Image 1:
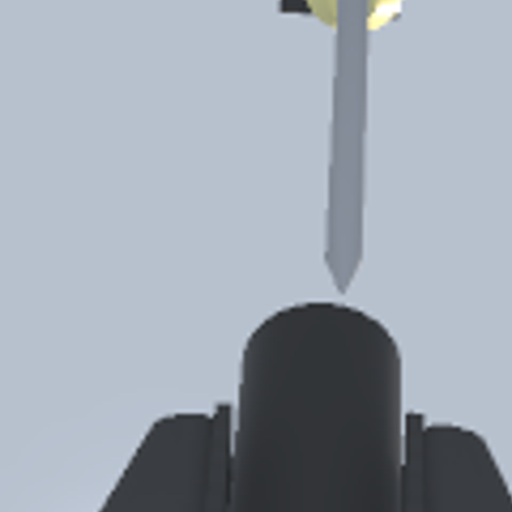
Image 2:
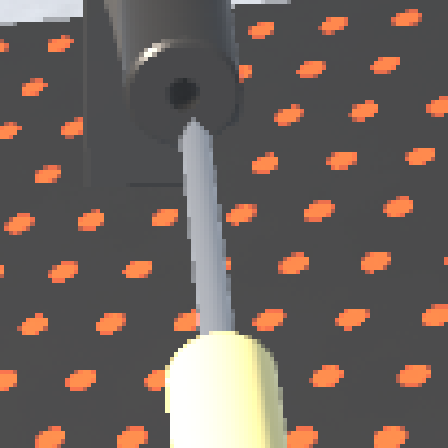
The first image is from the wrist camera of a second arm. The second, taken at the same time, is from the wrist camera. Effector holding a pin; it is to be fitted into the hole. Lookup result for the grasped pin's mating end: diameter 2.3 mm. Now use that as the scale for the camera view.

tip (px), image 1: (342, 291)
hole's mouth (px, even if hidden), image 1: (321, 363)
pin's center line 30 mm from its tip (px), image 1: (352, 42)
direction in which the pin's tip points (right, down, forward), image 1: [-0.04, 0.59, -0.80]
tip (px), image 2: (193, 120)
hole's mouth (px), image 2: (183, 94)
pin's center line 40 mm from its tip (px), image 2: (224, 399)
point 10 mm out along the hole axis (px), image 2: (189, 152)
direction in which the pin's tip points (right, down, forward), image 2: [-0.04, -0.58, 0.82]
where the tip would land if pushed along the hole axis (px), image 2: (189, 82)
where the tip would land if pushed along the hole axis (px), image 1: (339, 358)

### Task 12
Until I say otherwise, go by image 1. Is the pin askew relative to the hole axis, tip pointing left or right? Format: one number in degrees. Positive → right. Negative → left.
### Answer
0

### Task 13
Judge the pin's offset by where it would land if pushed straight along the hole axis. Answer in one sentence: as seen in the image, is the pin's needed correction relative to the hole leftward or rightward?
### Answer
Its needed correction is leftward.

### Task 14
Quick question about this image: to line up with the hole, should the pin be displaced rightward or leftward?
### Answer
It should be displaced leftward.
